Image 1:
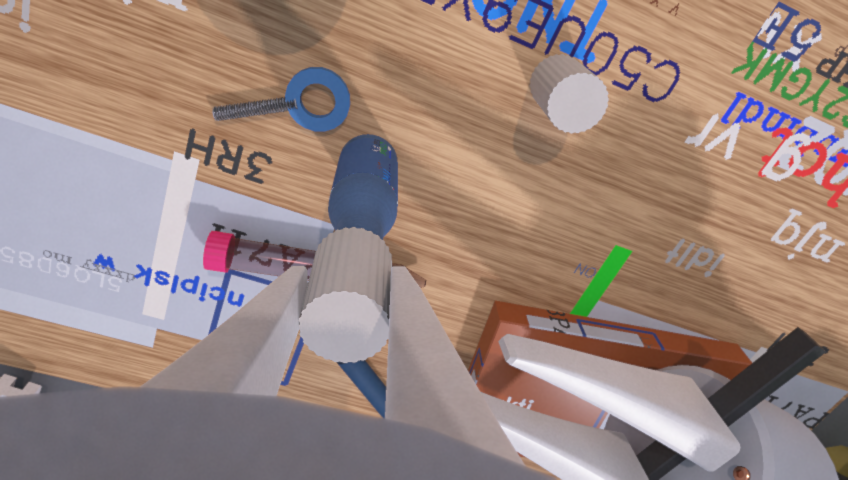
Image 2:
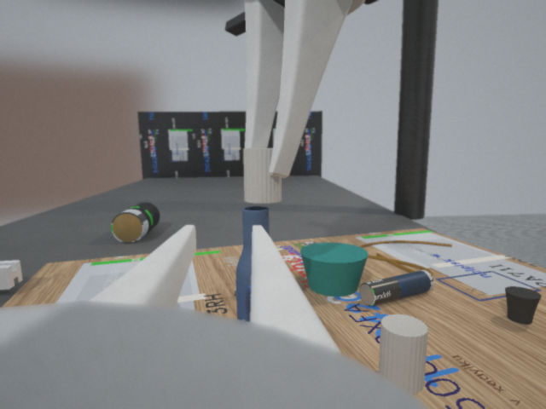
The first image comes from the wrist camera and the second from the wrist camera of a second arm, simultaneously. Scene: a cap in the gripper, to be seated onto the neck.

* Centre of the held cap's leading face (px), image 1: [353, 260]
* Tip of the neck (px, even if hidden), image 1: [355, 268]
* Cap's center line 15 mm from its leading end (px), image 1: [348, 298]
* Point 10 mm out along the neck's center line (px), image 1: [352, 292]
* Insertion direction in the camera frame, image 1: [-0.04, -0.50, 0.86]
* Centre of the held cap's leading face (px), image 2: [263, 200]
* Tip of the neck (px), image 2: [255, 208]
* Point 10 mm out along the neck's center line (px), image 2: [255, 188]
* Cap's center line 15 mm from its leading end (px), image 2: [262, 169]
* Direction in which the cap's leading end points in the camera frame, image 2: [0.00, 0.99, 0.17]
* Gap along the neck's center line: 0.4 cm
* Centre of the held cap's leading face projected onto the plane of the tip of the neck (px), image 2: [263, 207]
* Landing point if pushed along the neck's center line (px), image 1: [354, 252]
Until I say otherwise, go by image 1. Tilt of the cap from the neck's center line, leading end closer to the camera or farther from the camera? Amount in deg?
1 degree farther
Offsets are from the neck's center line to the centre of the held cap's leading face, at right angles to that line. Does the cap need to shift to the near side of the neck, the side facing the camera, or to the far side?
far
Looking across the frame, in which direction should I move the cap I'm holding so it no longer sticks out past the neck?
To the right.
